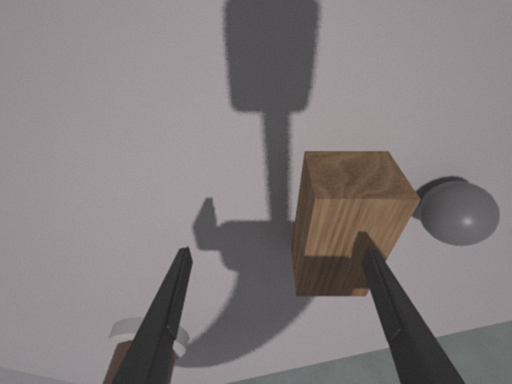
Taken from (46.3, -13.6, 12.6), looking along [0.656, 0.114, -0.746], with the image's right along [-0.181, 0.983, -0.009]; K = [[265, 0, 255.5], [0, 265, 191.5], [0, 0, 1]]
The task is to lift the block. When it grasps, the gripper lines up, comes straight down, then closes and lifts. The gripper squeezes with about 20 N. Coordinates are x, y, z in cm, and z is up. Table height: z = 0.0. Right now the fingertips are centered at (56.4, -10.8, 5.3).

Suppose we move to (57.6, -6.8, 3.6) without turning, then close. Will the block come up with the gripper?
Yes

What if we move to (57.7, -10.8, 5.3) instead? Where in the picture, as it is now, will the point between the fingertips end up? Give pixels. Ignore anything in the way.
(271, 270)

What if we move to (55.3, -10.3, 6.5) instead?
(295, 264)
